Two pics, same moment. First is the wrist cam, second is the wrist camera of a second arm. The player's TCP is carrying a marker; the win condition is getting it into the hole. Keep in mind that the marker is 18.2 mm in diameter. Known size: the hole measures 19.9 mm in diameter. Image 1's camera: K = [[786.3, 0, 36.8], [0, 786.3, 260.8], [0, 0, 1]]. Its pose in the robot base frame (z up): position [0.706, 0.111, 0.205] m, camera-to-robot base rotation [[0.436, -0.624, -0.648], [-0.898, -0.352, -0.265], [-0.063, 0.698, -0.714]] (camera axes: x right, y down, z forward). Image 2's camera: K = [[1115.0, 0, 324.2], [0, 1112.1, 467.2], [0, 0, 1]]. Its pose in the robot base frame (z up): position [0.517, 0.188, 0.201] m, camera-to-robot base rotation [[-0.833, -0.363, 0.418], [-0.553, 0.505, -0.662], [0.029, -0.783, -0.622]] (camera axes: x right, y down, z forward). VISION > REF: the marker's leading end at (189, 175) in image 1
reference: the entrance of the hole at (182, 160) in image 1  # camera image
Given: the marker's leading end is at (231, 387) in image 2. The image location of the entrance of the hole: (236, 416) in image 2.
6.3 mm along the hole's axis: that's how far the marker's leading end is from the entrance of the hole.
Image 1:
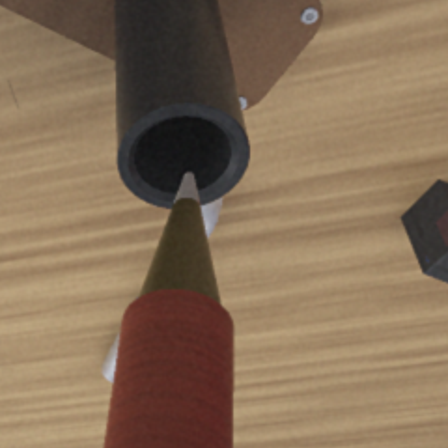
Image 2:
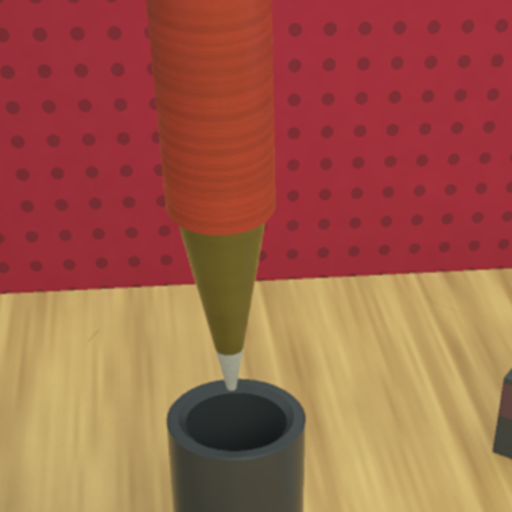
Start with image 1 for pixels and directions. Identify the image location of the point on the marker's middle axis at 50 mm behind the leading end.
(173, 373)

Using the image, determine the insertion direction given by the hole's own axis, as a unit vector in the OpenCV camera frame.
[0.06, -0.70, 0.71]

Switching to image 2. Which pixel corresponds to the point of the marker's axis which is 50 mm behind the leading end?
(218, 153)

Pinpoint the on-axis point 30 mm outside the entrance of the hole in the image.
(232, 280)

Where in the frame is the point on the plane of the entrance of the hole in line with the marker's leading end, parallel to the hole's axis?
(232, 413)

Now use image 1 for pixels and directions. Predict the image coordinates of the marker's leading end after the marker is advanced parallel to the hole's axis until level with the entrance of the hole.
(186, 156)

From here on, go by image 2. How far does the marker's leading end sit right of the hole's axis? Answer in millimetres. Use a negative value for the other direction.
-0.8

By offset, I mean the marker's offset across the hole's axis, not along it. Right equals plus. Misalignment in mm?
-0.8 mm

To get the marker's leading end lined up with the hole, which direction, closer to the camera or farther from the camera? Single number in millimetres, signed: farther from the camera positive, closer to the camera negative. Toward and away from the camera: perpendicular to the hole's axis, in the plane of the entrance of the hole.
-0.9

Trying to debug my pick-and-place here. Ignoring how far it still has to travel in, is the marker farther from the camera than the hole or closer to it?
Farther

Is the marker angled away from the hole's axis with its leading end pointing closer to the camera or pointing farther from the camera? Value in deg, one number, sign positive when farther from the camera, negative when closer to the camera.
7

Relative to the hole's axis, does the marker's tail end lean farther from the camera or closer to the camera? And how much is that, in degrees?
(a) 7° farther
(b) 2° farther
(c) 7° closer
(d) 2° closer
c

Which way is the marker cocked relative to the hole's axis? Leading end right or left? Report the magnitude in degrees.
Right, 1°
